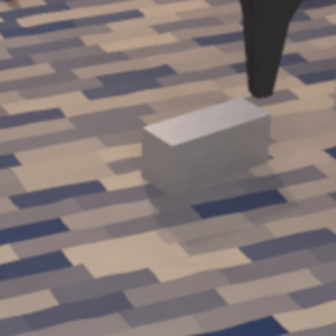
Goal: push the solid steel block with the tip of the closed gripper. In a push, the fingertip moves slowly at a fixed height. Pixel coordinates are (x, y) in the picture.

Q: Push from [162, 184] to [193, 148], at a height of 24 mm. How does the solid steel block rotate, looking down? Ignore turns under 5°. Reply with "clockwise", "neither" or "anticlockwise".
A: clockwise
